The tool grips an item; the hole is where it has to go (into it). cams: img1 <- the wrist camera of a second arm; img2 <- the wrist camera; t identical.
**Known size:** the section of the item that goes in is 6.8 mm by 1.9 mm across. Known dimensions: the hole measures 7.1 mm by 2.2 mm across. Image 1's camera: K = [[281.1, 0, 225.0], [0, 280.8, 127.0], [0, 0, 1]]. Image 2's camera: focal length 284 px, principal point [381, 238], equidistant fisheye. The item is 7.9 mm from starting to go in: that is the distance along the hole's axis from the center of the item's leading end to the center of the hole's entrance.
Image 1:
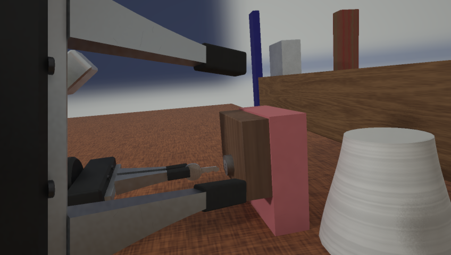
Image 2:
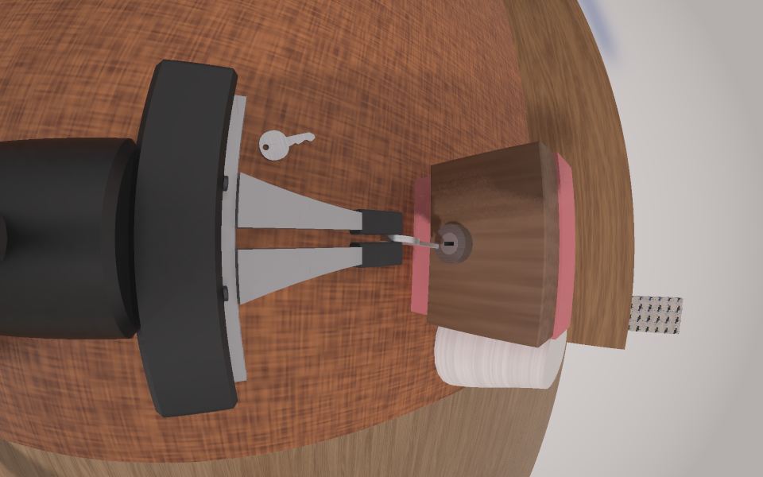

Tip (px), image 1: [219, 168]
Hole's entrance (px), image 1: [225, 165]
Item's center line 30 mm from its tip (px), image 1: [192, 171]
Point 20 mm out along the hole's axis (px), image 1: [207, 167]
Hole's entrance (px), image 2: [449, 243]
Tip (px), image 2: [437, 246]
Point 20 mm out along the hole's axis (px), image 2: [426, 242]
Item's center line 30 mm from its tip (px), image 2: [398, 239]
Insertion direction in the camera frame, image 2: [0.78, 0.05, 0.63]
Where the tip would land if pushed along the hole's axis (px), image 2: [445, 247]
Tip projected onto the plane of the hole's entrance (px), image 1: [225, 168]
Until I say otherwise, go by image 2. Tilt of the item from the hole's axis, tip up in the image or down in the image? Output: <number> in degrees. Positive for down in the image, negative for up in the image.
4
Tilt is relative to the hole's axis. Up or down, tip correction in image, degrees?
Up 4°
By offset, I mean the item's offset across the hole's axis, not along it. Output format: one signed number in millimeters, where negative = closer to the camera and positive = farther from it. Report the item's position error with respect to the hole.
2.4
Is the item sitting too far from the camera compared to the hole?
Yes
